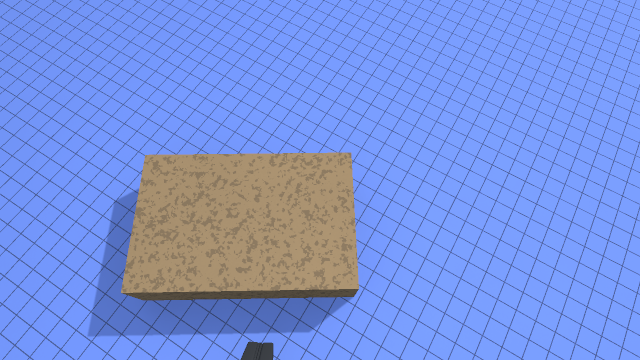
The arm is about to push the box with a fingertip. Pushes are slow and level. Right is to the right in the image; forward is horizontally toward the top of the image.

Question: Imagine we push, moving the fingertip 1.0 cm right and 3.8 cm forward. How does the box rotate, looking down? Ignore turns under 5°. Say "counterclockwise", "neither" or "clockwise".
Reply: counterclockwise

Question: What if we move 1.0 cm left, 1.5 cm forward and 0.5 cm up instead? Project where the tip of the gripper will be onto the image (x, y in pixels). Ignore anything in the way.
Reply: [235, 313]

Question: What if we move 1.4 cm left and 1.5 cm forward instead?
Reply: [228, 315]
